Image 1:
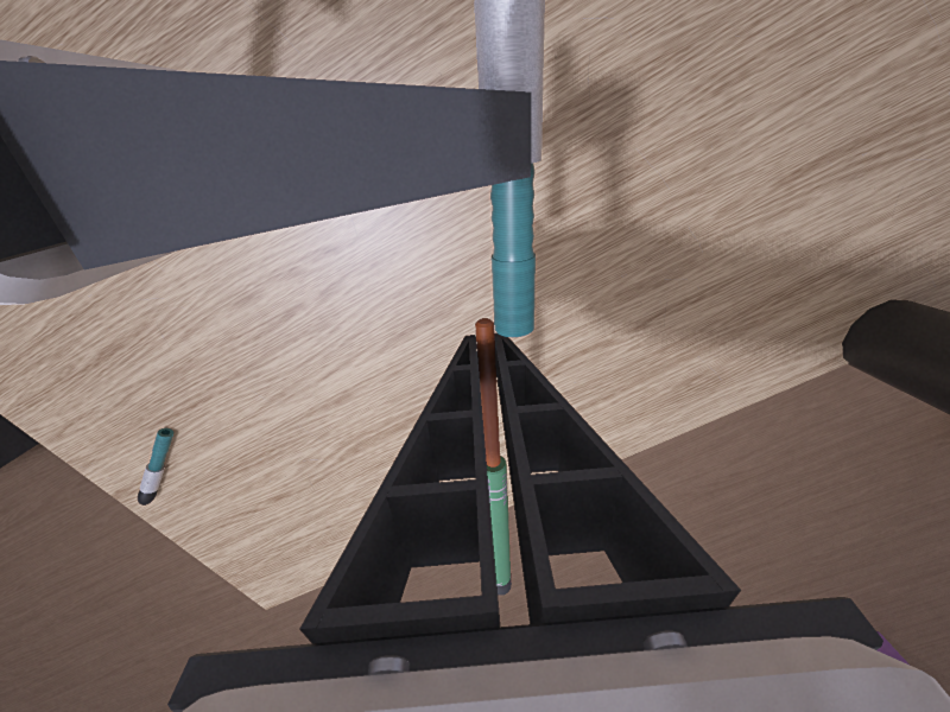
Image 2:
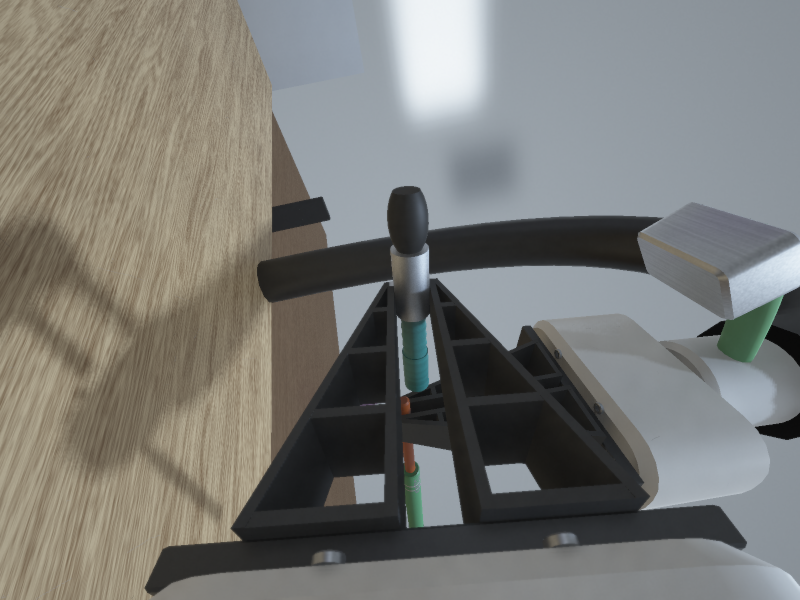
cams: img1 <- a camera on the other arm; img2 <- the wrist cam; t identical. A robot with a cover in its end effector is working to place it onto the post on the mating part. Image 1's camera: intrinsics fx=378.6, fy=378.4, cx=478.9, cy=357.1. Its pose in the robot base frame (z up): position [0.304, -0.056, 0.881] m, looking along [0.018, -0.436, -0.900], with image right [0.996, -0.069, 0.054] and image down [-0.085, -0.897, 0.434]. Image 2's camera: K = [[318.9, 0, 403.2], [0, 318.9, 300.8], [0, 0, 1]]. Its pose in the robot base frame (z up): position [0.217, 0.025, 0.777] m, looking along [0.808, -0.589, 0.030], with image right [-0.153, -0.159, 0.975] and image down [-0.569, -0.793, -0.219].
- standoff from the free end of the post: 0.7 mm
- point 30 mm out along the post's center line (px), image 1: [477, 219]
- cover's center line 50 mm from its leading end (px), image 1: [511, 126]
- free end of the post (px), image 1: [484, 320]
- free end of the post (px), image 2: [403, 400]
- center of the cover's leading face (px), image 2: [416, 382]
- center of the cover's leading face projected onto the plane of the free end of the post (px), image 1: [514, 330]
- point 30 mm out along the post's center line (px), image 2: [398, 353]
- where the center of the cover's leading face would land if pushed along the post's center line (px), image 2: [416, 383]
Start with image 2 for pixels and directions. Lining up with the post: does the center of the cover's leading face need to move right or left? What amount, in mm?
left, 7.0 mm
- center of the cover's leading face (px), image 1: [514, 328]
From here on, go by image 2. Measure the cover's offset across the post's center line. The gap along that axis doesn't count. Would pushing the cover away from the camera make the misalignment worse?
Yes
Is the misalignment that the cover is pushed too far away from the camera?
Yes
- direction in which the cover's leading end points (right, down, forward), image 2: [0.06, 0.81, 0.58]
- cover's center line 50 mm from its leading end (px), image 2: [412, 297]
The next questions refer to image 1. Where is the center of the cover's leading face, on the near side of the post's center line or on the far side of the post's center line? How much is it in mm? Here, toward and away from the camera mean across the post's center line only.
near side, 7.2 mm
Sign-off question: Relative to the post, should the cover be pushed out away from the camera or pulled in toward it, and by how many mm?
Out away from the camera, 7.2 mm
